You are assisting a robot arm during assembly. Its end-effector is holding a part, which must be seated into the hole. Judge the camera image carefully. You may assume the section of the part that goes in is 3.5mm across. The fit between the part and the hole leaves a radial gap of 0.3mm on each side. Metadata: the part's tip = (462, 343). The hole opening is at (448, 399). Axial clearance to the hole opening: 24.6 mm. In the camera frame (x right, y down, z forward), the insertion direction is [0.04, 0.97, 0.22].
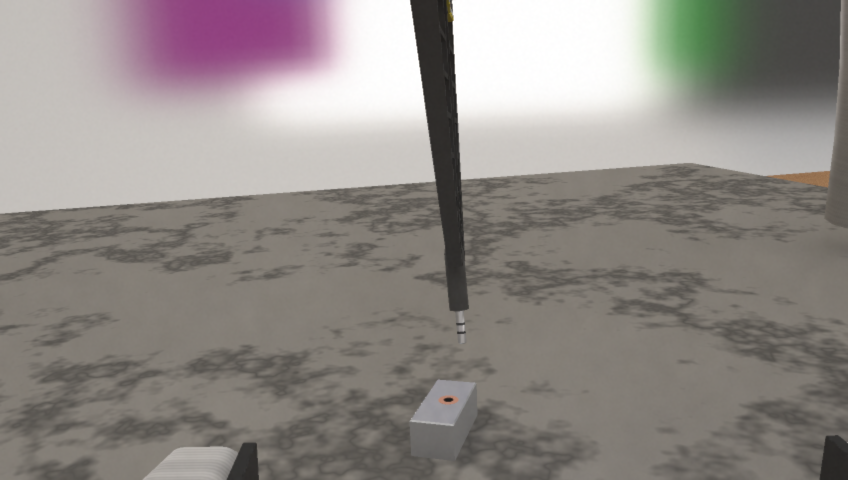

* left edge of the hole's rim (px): (443, 400)
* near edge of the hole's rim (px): (448, 402)
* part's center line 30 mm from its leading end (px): (455, 269)
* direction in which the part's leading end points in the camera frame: [0.10, 0.99, 0.09]
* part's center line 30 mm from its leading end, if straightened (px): (459, 271)
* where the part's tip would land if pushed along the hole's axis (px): (464, 399)

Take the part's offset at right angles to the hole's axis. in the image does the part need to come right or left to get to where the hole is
left

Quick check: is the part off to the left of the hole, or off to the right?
It's off to the right.

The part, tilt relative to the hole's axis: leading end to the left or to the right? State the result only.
right

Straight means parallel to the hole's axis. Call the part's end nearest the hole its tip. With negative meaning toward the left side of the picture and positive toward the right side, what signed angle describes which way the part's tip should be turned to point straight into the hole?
-3°

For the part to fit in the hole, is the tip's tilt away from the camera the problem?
No

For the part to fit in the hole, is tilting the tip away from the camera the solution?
Yes
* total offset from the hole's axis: 6.5 mm
